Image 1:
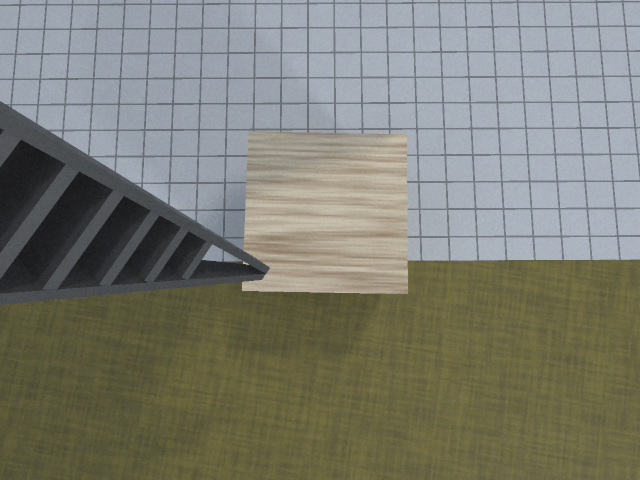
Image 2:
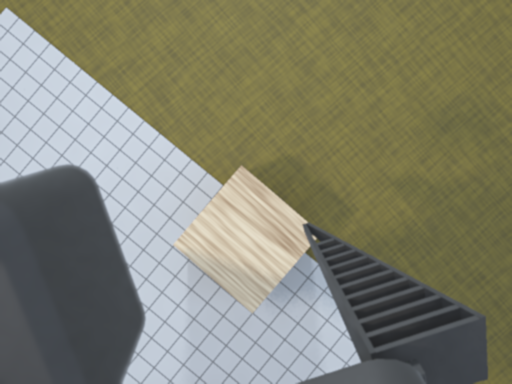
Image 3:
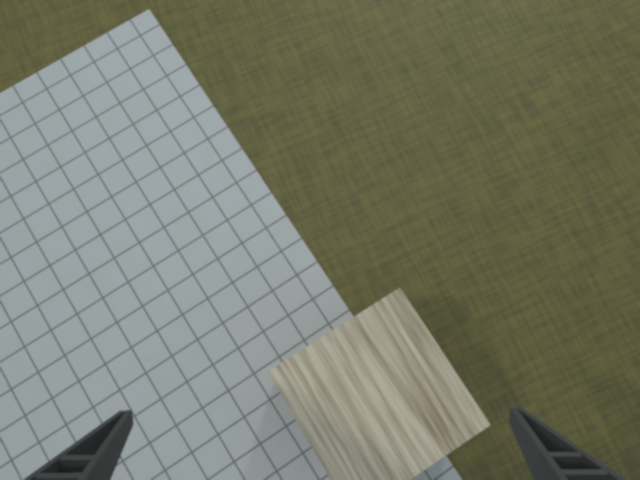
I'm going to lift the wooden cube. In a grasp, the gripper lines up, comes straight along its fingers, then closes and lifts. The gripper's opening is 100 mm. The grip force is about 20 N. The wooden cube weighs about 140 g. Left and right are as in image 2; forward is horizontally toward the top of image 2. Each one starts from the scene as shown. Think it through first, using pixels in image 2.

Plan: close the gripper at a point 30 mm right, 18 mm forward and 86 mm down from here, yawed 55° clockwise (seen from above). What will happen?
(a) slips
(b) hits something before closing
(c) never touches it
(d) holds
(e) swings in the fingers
Open fingertips: (199, 169) and (324, 265)
Their height above the table: 42 mm
Way in: clear.
The fingers overlap it by 24 mm from their tips.
Width at the pads: 62 mm
Once gripped, the pads press on it head-on.
Weight: about 140 g
Center of mass: (247, 235)
The pads can hold that.
Answer: d

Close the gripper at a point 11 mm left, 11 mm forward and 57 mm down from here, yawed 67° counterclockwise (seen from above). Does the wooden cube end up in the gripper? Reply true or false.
Open fingertips: (182, 319) and (199, 144)
Their height above the table: 71 mm
Way in: clear.
Between the pads: nothing. They close 9 mm short of it.
Answer: false
